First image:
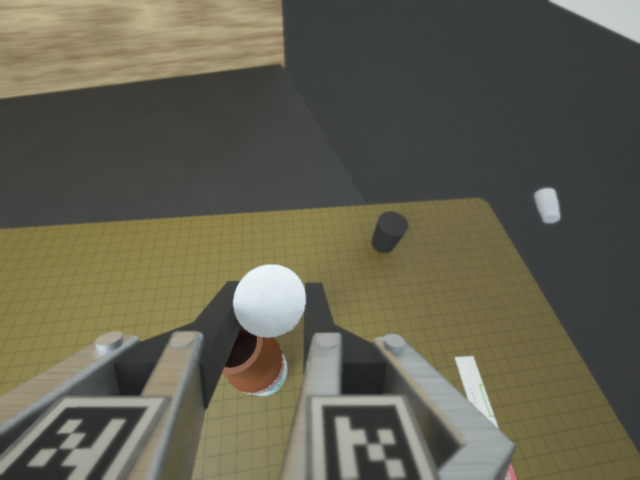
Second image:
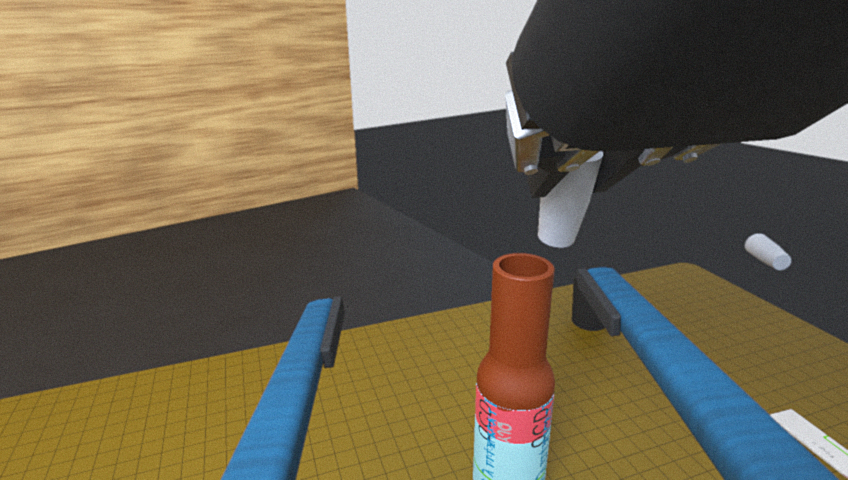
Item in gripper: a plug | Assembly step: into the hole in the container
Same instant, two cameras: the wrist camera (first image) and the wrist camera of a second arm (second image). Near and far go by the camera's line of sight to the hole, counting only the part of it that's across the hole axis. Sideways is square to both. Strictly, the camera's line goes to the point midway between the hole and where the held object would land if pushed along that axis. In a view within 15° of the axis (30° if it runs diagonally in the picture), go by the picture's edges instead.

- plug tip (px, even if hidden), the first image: (280, 312)
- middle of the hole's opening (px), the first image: (233, 342)
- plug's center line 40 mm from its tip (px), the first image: (270, 300)
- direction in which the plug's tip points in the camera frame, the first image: [-0.07, 0.35, 0.93]
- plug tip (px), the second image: (556, 237)
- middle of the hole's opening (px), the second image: (523, 265)
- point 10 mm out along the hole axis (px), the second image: (524, 243)
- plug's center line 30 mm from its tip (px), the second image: (569, 176)
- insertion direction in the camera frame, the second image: [0.02, 0.92, 0.39]
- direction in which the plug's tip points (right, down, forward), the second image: [-0.03, 0.83, 0.56]
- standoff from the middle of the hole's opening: 6.0 mm
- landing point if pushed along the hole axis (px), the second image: (554, 249)
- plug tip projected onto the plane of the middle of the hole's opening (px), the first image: (281, 315)
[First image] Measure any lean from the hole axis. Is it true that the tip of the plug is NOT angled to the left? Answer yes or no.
yes
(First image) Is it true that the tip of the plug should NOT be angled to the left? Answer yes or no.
no
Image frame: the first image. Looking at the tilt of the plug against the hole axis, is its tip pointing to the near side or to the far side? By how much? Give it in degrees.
far side, 10°
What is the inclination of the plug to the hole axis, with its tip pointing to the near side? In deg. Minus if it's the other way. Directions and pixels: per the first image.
-10
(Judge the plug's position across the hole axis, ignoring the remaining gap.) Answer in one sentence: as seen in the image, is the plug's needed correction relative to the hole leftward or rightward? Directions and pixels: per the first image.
Its needed correction is leftward.
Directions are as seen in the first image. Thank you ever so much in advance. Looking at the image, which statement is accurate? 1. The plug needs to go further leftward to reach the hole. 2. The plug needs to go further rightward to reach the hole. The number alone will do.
1
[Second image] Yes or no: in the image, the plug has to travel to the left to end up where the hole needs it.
Yes
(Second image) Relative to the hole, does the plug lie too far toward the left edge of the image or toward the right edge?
It lies too far toward the right edge.
